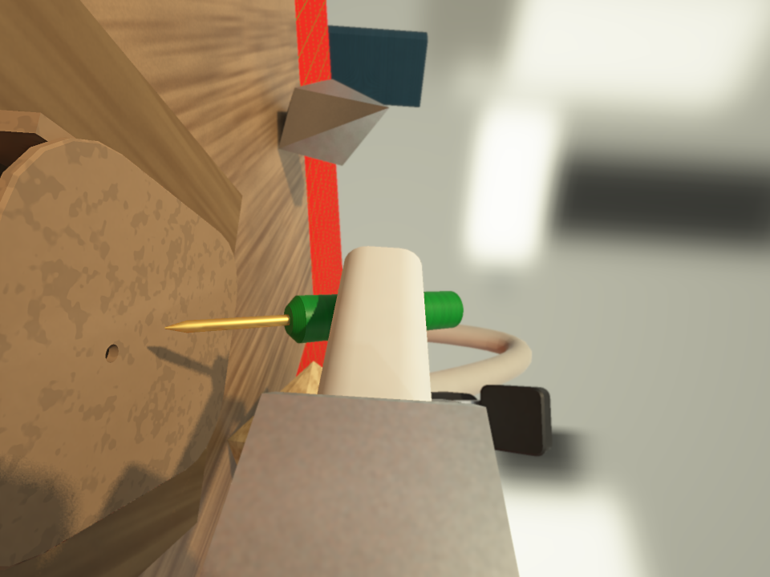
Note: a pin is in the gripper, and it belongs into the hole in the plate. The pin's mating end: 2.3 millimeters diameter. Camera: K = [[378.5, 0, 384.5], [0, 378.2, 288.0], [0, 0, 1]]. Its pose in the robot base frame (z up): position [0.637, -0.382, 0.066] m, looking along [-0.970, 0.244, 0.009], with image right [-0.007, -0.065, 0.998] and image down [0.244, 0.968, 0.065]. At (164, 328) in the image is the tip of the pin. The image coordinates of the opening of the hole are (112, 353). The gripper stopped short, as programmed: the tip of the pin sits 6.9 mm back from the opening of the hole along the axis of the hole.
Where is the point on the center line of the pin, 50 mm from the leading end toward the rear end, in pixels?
(397, 312)
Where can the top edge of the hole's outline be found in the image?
(113, 344)
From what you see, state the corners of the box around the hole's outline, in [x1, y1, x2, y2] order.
[105, 344, 118, 362]
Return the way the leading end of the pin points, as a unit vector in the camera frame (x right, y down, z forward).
[-0.84, 0.02, -0.54]
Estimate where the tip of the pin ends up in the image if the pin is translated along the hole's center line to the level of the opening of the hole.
(125, 325)
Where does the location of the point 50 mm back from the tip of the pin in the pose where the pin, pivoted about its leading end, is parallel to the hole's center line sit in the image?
(445, 345)
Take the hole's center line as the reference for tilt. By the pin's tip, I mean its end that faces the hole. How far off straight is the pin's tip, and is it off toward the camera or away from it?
31°, toward the camera
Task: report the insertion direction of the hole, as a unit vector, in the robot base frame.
[0.00, 0.00, -1.00]
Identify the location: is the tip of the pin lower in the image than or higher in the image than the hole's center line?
Higher
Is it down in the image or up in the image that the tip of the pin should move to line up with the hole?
Down
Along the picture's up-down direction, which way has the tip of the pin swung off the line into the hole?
Downward
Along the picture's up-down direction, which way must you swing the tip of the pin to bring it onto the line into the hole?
Upward
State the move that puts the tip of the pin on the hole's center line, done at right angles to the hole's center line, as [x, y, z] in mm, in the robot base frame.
[3.9, 3.6, 0.0]
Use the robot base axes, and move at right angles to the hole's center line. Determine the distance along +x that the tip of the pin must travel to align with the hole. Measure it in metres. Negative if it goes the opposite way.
0.0039
